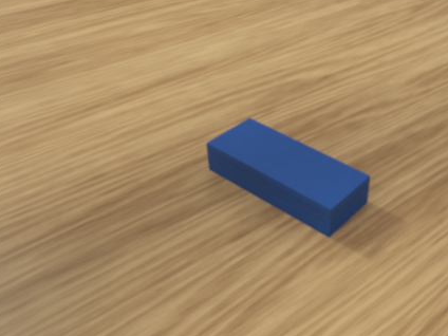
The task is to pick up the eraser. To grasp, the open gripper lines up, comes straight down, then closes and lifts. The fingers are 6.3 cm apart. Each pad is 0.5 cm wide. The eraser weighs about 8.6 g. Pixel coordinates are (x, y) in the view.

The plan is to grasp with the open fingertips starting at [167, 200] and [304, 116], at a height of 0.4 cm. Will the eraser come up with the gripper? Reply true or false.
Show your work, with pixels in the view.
Way in: clear.
The fingers overlap it by 0.7 cm from their tips.
Width at the pads: 1.9 cm
Once gripped, the pads press on it head-on.
Weight: about 8.6 g
Center of mass: [285, 172], 1.9 cm horizontally from the middle of where it's gripped
The pads can hold that.
Answer: true
